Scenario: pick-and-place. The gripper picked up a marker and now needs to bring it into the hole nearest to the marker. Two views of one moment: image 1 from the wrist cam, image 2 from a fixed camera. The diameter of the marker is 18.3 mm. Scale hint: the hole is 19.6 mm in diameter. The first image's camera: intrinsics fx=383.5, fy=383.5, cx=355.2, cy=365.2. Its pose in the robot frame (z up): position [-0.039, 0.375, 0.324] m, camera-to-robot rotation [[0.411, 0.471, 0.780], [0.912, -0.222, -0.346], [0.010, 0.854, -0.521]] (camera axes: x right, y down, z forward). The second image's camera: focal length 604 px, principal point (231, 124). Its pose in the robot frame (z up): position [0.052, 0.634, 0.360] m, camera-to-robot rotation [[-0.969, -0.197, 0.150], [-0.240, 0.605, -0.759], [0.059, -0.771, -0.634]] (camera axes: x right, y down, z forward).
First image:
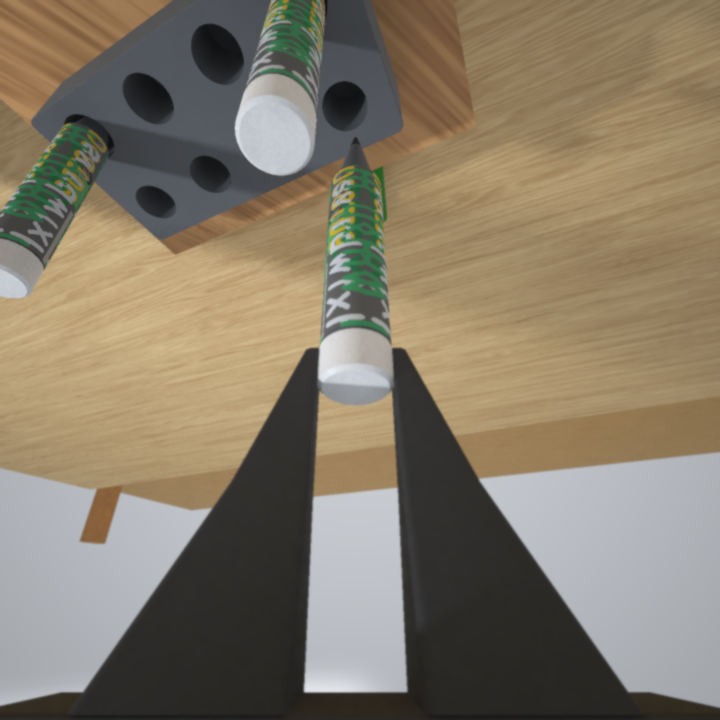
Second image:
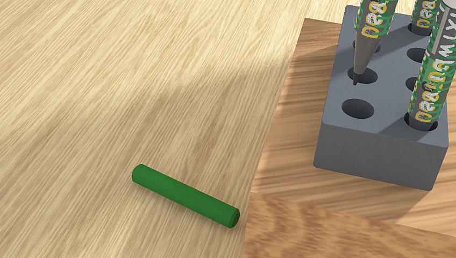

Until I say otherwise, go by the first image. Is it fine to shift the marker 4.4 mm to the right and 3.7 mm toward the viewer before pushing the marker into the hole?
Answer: No. That move goes the wrong way. Tilt the marker's tail end 3° away from the viewer, pivoting on its leading end. Move the marker 4.4 mm to the left and 3.7 mm toward the viewer. Then guide it straight in.
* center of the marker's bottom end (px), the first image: (355, 139)
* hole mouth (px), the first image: (344, 107)
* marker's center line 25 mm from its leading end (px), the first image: (355, 172)
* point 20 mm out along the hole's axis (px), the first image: (344, 132)
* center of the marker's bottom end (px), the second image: (354, 84)
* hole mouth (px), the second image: (357, 108)
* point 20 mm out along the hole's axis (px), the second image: (364, 81)
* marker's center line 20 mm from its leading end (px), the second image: (363, 55)
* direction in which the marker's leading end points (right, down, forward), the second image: [-0.10, 0.75, 0.65]
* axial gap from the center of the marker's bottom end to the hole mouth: 18.1 mm
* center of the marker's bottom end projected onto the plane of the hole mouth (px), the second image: (348, 109)
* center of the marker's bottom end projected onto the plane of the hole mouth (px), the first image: (355, 116)
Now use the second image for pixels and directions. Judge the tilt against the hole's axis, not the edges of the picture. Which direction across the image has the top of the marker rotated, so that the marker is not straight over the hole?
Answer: Right
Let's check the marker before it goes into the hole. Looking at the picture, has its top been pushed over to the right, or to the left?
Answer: Right
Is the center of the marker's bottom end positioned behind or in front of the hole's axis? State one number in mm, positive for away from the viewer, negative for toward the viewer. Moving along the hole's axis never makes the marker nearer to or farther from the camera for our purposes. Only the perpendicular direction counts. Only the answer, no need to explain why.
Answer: -2.7
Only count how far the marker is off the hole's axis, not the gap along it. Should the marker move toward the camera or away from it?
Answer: away
